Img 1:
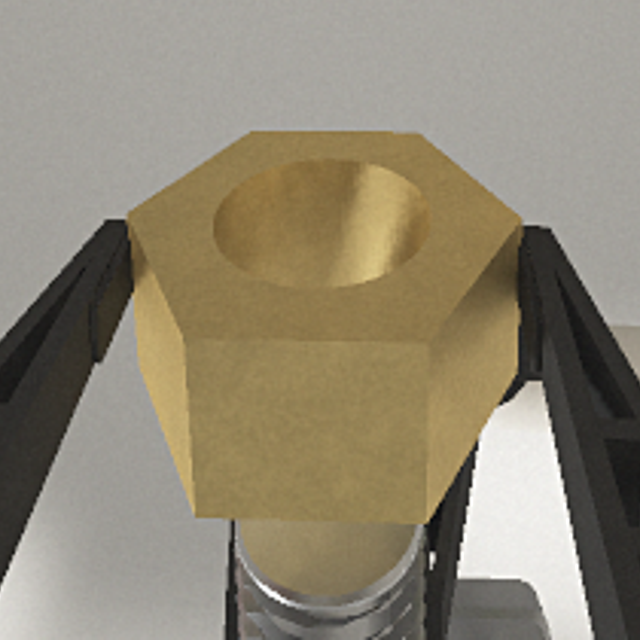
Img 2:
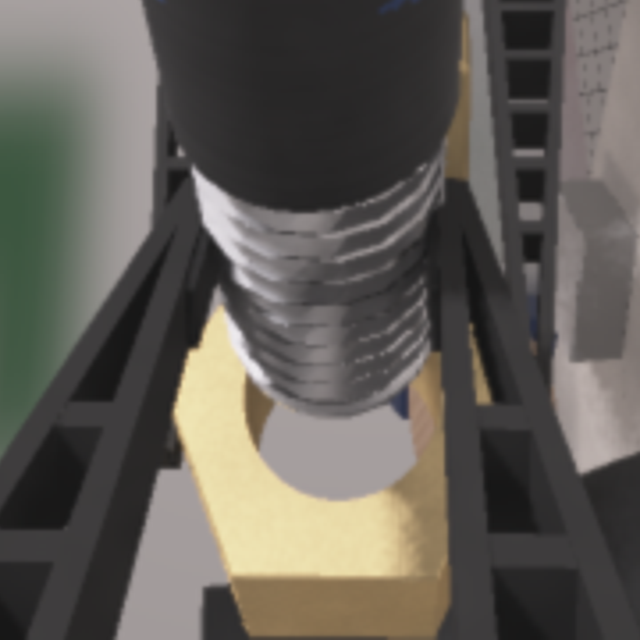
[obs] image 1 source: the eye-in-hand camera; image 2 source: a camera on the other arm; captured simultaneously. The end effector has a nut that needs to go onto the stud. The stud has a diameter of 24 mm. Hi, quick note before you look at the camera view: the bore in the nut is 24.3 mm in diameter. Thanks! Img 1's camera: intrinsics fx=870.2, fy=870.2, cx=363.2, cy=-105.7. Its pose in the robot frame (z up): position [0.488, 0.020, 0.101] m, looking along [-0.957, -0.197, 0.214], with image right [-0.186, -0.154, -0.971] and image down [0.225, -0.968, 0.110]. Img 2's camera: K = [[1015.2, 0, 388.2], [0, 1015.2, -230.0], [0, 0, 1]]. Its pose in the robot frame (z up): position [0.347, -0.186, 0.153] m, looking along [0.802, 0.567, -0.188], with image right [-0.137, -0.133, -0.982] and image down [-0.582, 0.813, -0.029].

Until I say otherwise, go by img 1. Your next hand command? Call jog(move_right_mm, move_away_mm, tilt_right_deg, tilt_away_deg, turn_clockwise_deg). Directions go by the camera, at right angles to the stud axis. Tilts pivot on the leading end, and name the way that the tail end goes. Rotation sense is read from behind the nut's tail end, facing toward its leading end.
jog(0.0, 0.0, 0, 0, 0)
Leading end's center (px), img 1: (326, 370)
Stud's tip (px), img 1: (329, 506)
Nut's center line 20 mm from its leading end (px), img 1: (322, 219)
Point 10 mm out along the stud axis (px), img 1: (327, 438)
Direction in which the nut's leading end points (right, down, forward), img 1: [0.01, 0.97, 0.23]
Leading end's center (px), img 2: (342, 385)
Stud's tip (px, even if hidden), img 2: (335, 306)
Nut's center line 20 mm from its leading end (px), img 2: (348, 452)
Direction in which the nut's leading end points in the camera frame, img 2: [-0.01, -0.81, -0.59]
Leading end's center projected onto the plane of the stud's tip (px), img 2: (335, 306)
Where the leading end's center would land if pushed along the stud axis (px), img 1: (329, 506)
